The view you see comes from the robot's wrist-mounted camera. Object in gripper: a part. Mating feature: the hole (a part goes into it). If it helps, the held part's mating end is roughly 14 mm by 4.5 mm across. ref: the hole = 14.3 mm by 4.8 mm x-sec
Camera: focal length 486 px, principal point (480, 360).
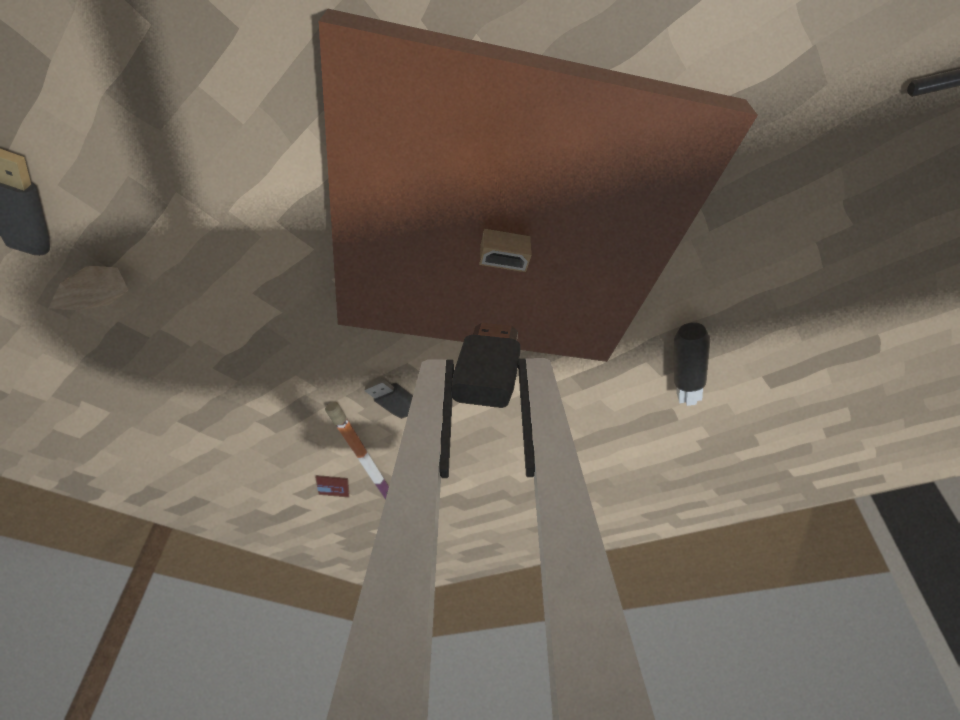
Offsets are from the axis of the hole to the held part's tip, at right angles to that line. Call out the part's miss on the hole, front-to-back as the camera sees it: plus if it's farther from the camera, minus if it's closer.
+1.5 mm
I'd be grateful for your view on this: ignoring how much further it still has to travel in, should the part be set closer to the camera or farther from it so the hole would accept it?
closer
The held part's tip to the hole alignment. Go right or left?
Right
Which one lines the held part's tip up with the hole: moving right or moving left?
Right
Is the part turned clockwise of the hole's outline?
No.
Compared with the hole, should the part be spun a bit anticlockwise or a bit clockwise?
clockwise
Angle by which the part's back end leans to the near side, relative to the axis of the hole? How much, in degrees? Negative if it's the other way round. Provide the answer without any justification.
11
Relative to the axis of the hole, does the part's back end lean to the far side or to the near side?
Near side
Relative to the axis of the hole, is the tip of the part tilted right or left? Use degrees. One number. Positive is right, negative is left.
8
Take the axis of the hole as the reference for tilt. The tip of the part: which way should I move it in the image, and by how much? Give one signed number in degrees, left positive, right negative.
8°
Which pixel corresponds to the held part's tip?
(496, 329)
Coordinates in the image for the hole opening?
(505, 260)
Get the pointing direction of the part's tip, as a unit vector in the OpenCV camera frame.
[0.17, -0.63, 0.75]
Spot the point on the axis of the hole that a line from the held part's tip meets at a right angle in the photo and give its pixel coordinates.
(506, 326)
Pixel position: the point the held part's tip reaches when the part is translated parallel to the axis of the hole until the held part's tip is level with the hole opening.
(496, 263)
